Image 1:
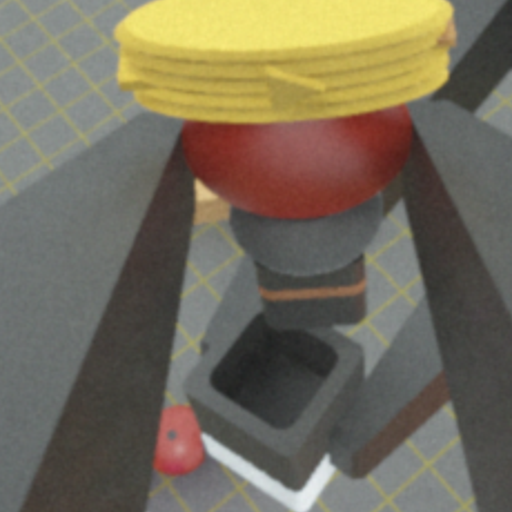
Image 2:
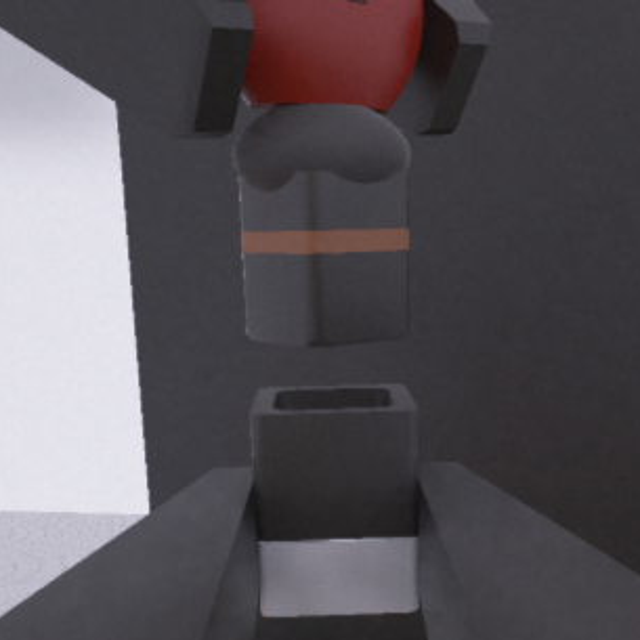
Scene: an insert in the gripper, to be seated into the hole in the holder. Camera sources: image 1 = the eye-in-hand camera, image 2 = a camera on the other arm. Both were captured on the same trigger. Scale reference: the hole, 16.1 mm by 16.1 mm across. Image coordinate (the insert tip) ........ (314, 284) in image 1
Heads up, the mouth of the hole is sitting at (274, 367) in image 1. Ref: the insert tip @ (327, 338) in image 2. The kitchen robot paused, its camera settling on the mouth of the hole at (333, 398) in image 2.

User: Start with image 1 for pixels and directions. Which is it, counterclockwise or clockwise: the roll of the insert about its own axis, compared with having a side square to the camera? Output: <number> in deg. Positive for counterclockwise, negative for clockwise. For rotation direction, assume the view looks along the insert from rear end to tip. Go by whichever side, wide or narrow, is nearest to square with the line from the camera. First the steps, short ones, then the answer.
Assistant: Across its tip, its midline runs from (267, 287) to (362, 281)
Square to the camera, that would run from (267, 290) to (361, 278)
So it's rolled about 4° clockwise
So: -4
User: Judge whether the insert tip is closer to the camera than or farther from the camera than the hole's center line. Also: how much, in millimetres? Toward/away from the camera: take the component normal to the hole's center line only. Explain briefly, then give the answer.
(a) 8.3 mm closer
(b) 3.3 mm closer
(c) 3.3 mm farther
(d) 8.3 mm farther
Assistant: Image 1: tip at (314, 284), hole at (274, 367)
Image 2: tip at (327, 338), hole at (333, 398)
Let g be the gap along the axis, d the offset away from image 1's camera, and s the offset to the right in image 1
s ≈ 8.4 mm
In image 1 it looks 10.9 mm out along the axis: 0.42 g + 0.9 d - 0.06 s = 10.9
In image 2 it looks 7.3 mm out along the axis: 0.99 g - 0.12 d - 0.12 s = 7.3
Solving: g = 9.4 mm, d = 8.3 mm
So: d
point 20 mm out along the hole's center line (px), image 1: (261, 308)
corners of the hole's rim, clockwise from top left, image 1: (262, 304), (344, 353), (286, 436), (202, 382)
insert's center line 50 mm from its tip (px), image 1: (289, 73)
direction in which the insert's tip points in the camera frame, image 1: [0.04, 0.59, 0.80]
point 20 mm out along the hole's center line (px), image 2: (328, 247)
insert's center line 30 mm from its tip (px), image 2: (319, 72)
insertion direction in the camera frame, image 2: [0.02, 0.96, 0.28]
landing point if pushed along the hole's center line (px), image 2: (330, 414)
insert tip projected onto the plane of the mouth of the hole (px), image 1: (318, 313)
